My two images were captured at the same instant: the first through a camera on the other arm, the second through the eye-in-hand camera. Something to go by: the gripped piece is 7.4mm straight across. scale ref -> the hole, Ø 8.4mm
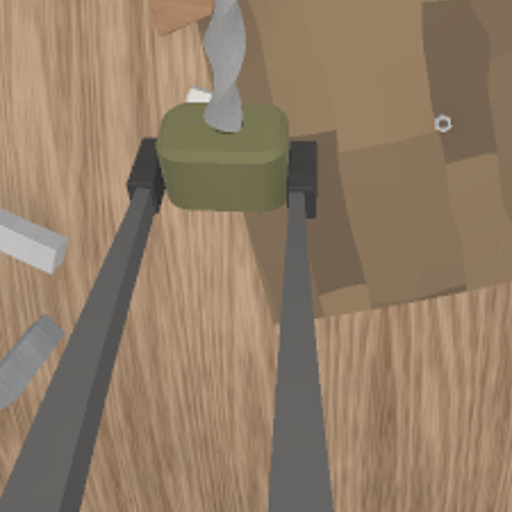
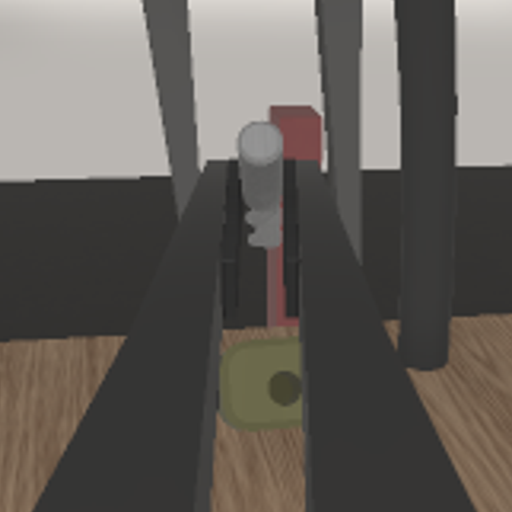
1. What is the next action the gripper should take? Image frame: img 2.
Swing the gripped piece's back end 7° right and 4° down in the image, pivoting on its leading end. Move the gripped piece 8.5 mm right and 30.9 mm down in the image. Then guide it straight in.
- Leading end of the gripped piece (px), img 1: (222, 124)
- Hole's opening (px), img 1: (227, 122)
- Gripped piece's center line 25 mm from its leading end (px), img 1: (224, 23)
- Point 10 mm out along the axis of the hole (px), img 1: (223, 92)
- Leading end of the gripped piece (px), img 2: (264, 239)
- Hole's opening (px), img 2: (285, 388)
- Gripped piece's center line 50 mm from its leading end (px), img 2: (261, 171)
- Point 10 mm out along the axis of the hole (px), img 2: (291, 386)
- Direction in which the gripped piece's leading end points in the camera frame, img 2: [0.01, 0.26, 0.97]
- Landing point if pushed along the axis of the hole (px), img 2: (250, 260)
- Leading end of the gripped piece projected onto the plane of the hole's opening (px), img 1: (236, 220)

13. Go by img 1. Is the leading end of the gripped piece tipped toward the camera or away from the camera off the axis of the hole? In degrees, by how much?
Away, 6°

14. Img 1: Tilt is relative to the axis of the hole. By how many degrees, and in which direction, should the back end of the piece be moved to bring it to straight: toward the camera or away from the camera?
6°, away from the camera
